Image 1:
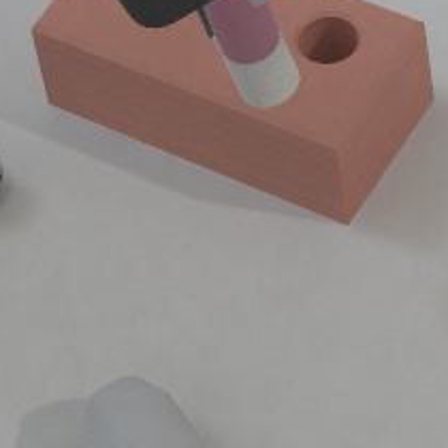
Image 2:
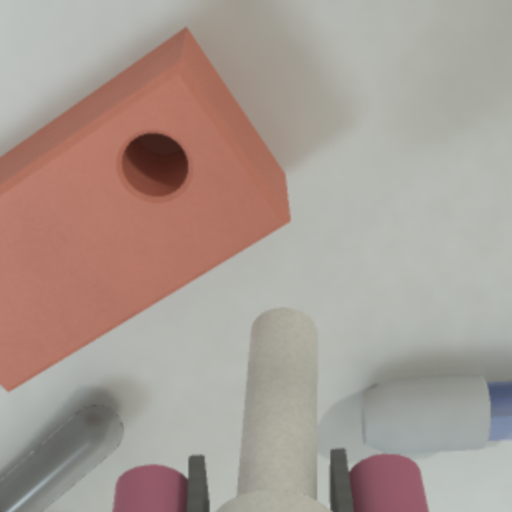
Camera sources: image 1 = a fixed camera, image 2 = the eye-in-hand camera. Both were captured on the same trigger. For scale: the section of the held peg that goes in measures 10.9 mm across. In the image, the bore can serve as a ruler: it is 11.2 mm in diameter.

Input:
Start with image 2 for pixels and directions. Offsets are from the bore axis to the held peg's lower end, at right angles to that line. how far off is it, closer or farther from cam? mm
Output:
farther, 19 mm
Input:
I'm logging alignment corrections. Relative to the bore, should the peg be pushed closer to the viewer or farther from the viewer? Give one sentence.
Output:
It should be pushed closer to the viewer.
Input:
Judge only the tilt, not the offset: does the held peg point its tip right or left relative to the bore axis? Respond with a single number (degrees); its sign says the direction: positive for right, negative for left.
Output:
3
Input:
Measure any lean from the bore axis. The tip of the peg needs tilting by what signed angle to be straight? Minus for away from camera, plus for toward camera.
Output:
-10°
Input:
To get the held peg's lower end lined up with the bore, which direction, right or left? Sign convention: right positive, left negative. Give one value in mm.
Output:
-22
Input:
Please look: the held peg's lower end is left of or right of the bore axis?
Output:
Right
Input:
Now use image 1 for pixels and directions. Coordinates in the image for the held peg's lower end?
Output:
[269, 82]
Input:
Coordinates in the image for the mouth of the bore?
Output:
[327, 37]
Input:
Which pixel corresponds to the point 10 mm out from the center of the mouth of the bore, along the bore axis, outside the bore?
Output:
[322, 1]
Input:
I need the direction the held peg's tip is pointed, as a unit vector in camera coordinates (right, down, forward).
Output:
[0.36, 0.69, 0.63]
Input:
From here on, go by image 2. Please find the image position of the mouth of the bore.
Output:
[154, 167]
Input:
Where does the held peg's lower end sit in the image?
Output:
[284, 333]
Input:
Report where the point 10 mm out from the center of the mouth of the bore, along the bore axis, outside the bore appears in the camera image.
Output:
[150, 190]
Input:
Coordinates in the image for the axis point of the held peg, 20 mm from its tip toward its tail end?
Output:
[280, 422]
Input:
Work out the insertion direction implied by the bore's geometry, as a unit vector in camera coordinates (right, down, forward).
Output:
[-0.04, -0.57, 0.82]
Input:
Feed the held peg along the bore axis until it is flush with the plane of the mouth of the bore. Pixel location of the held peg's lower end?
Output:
[279, 272]
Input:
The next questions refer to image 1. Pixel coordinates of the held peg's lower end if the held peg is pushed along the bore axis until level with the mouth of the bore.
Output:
[282, 159]
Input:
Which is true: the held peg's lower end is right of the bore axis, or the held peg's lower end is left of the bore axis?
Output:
Left
